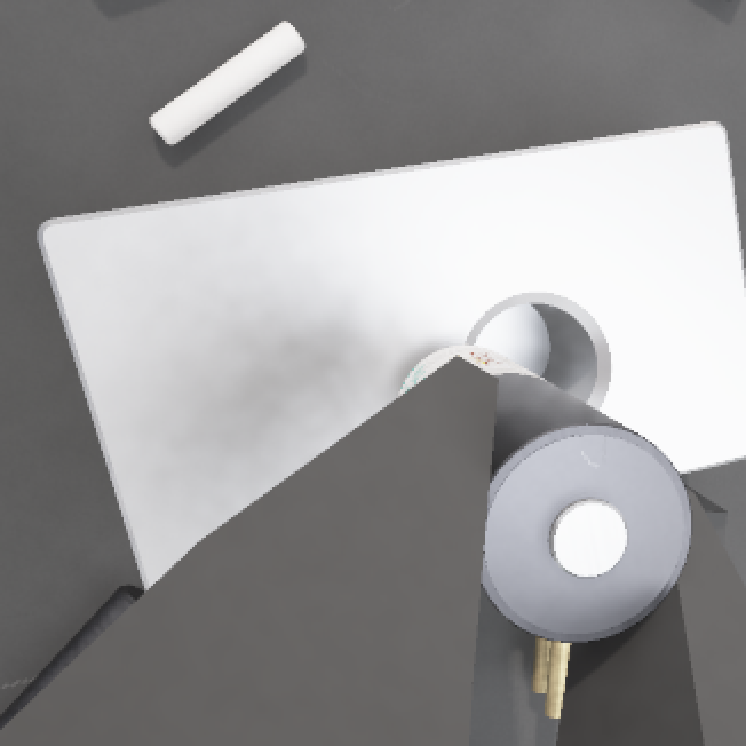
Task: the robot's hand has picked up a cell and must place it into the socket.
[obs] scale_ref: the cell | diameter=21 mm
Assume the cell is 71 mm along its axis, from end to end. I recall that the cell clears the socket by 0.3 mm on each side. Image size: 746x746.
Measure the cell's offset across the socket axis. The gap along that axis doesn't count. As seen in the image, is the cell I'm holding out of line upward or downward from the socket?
downward

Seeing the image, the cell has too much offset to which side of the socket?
The left
